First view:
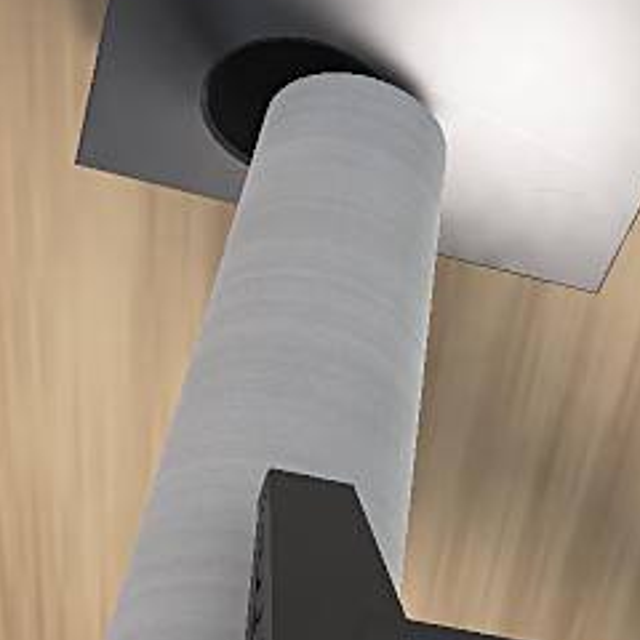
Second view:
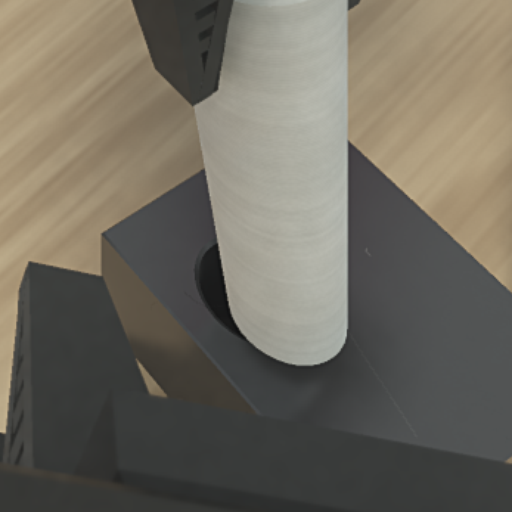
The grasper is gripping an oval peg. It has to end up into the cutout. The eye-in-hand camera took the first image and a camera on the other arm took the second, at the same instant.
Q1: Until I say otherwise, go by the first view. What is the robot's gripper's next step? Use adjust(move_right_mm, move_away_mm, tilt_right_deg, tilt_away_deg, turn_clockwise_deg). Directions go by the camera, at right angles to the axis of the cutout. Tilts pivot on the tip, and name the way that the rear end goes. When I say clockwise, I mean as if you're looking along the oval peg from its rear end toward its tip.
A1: adjust(-8.9, -3.2, 9, -5, 1)
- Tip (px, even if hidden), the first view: (356, 135)
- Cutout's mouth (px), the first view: (298, 111)
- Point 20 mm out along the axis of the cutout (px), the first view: (299, 170)
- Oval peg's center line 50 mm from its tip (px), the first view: (315, 336)
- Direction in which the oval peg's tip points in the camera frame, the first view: [0.15, -0.68, 0.72]
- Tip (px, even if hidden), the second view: (286, 312)
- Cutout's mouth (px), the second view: (255, 289)
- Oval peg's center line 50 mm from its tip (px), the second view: (274, 182)
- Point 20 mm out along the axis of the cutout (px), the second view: (266, 243)
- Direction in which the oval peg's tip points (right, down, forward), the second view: [0.23, 0.53, 0.82]
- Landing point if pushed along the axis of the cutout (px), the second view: (284, 319)
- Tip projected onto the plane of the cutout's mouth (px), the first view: (355, 126)
